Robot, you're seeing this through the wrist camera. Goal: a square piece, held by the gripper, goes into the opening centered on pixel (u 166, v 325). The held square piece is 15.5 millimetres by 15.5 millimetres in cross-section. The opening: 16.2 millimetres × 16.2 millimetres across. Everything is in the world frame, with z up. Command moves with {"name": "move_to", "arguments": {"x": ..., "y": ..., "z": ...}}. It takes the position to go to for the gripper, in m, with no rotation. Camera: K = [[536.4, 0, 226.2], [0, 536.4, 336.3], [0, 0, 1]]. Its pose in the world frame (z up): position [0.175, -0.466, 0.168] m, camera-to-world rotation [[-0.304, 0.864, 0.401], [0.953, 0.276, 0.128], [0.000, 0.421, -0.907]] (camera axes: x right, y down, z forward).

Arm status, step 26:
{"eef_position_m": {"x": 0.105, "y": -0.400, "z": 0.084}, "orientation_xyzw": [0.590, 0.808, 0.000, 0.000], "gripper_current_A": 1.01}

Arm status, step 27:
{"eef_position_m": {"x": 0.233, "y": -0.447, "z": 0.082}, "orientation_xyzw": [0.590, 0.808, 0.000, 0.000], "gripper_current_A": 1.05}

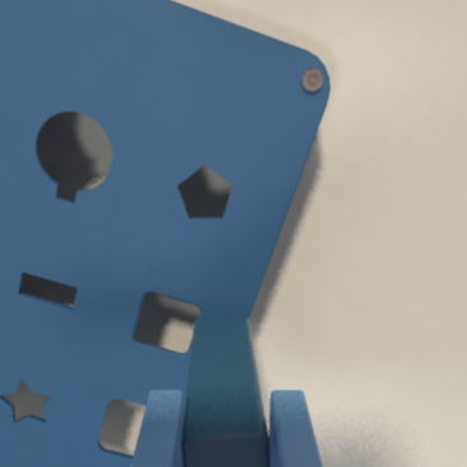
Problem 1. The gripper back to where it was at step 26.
{"name": "move_to", "arguments": {"x": 0.105, "y": -0.400, "z": 0.084}}
